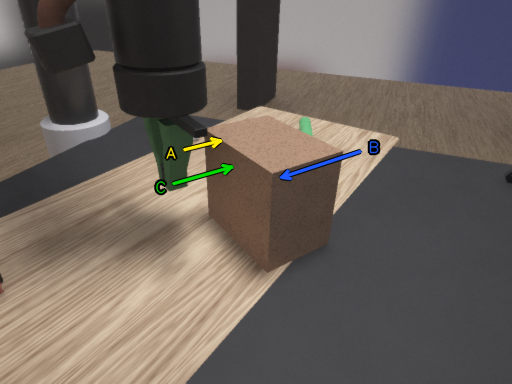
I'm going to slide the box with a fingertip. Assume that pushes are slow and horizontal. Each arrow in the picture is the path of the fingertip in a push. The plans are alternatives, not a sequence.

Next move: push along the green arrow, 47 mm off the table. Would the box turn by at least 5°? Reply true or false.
true

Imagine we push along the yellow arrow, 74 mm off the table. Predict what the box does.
It slides, and turns clockwise by about 15° (seen from above).
